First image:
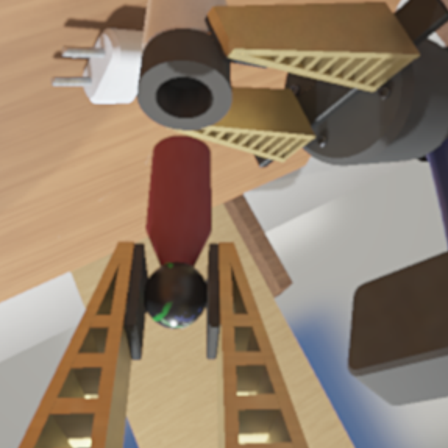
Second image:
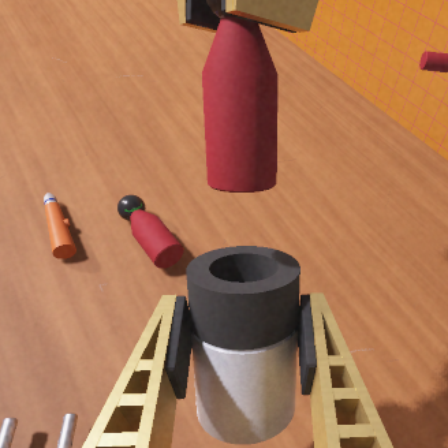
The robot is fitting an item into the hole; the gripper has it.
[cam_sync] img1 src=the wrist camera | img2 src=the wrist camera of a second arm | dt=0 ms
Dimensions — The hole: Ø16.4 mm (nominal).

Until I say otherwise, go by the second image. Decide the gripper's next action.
It's lined up and straight, so guide it straight in.
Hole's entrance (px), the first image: (184, 98)
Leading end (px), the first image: (182, 153)
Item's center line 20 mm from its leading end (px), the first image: (179, 220)
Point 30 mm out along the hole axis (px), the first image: (180, 185)
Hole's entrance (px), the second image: (244, 266)
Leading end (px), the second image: (242, 184)
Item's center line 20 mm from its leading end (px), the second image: (240, 87)
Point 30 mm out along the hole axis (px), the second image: (241, 137)
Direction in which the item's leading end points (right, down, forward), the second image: [-0.02, 0.93, 0.36]
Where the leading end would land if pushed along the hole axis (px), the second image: (244, 266)
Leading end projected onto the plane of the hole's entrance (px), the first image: (184, 98)
